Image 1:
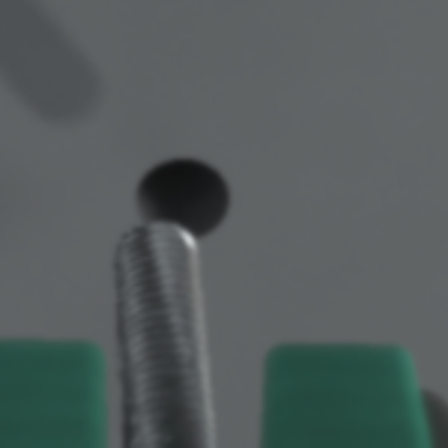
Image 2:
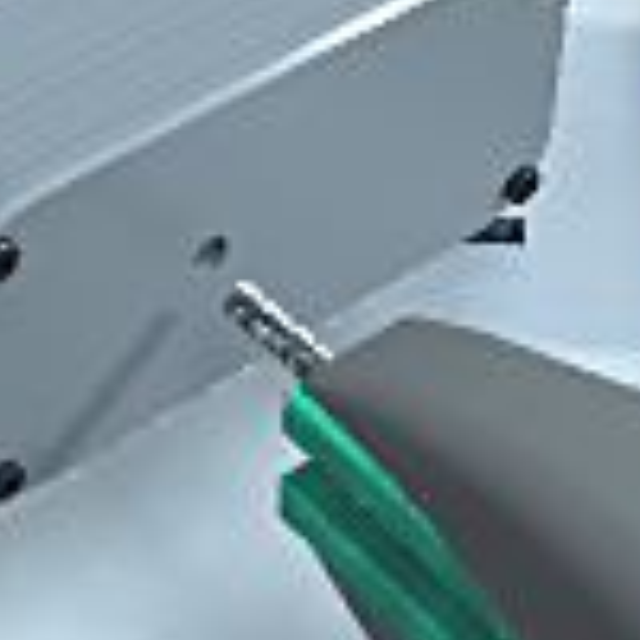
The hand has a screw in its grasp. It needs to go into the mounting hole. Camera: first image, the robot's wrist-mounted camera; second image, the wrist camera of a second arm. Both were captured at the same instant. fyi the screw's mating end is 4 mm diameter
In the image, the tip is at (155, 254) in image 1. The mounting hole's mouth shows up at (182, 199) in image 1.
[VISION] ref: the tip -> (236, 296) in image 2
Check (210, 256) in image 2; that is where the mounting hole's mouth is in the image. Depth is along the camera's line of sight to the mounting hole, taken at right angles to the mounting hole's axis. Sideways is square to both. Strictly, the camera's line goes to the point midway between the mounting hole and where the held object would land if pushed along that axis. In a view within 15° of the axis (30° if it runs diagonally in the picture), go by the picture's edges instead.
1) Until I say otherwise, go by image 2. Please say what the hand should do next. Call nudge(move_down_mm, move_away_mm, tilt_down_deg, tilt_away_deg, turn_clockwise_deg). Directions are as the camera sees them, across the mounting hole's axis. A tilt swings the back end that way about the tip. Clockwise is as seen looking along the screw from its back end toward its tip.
nudge(-1.2, -1.1, 0, 0, 0)
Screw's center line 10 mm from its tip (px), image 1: (165, 404)
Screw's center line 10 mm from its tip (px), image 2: (301, 354)
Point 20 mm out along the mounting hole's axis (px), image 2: (339, 372)
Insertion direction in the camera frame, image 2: [-0.61, -0.47, 0.64]
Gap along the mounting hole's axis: 4.8 mm
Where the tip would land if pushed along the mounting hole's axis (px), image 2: (206, 269)
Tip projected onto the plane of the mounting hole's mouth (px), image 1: (151, 191)
